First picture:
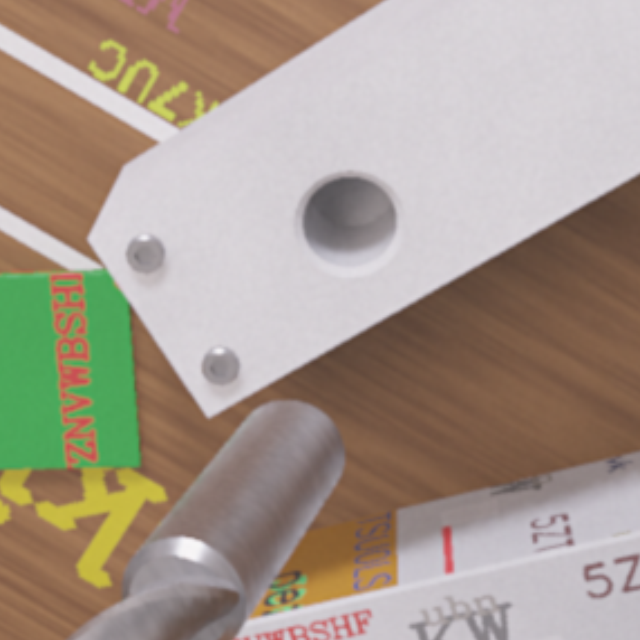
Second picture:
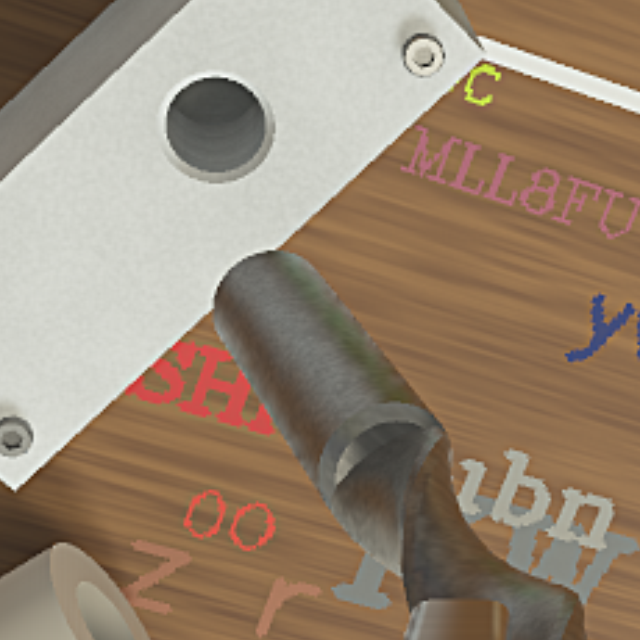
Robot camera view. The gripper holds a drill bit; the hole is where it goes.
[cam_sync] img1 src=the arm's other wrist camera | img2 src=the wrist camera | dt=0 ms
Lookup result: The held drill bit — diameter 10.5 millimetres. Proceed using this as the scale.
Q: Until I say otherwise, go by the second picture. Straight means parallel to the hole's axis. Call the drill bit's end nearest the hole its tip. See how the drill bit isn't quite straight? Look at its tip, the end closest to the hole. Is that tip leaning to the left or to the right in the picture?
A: Left
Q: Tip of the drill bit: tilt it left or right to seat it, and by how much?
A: Right by 12°
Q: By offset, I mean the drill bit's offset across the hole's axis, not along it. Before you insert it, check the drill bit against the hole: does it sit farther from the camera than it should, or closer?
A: Closer
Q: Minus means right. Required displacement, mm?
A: 3.6 mm
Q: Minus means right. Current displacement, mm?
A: -3.6 mm
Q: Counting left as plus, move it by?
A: 3.6 mm
